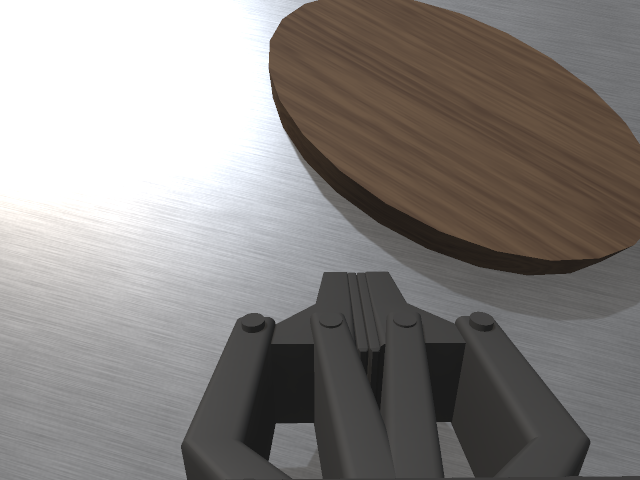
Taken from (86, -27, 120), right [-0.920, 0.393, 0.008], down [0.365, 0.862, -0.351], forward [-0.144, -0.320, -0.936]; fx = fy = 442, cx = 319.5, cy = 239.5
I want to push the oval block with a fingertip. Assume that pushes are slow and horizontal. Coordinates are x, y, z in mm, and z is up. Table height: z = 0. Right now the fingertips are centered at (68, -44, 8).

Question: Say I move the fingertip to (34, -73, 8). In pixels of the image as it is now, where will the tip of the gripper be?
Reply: (418, 172)

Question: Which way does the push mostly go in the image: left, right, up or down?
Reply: up

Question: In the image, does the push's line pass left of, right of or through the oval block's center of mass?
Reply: Through it

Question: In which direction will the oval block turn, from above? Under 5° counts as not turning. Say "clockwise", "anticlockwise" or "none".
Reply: none

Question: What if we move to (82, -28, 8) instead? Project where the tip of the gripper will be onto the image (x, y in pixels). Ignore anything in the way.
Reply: (331, 392)
